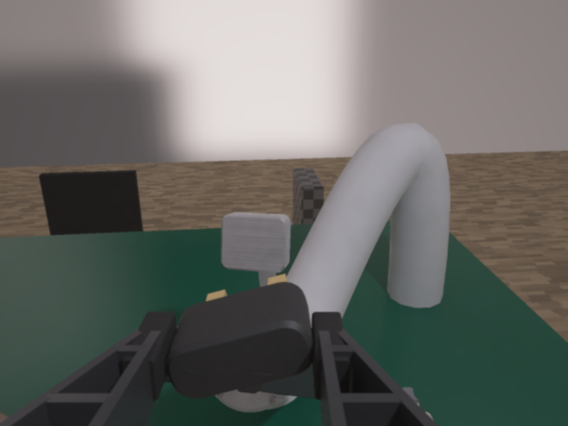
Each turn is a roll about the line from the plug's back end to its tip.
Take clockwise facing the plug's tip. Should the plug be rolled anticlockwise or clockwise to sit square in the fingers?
Anticlockwise
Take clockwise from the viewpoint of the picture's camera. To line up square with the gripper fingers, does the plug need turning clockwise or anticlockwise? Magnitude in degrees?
Clockwise, 15 deg
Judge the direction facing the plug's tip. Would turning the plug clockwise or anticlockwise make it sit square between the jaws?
Anticlockwise
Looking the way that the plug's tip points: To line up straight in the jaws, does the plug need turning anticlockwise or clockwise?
Clockwise
